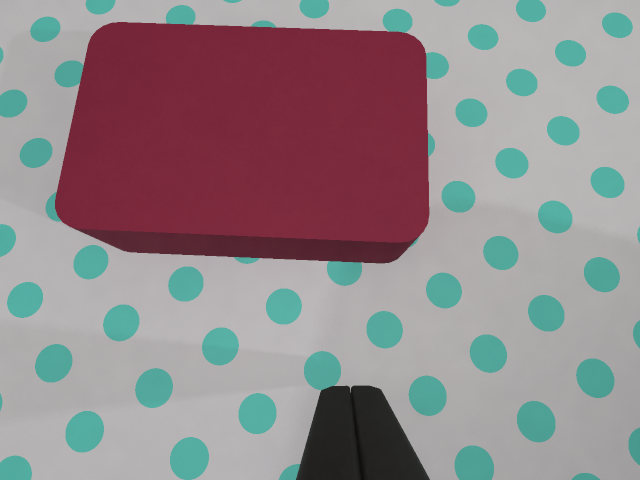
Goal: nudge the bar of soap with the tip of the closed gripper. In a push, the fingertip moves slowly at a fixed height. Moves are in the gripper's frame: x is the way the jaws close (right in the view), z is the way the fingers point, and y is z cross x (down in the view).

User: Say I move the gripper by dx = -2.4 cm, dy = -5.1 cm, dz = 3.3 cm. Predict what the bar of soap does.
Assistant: It slides along with almost no turn.

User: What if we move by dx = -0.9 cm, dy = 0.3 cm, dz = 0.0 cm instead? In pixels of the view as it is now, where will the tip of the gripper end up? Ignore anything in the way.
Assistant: (312, 403)

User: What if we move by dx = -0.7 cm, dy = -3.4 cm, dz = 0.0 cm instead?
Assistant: (316, 264)

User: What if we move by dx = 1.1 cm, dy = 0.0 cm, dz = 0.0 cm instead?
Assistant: (397, 392)

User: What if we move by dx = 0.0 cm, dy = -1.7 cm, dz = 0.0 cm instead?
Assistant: (350, 331)
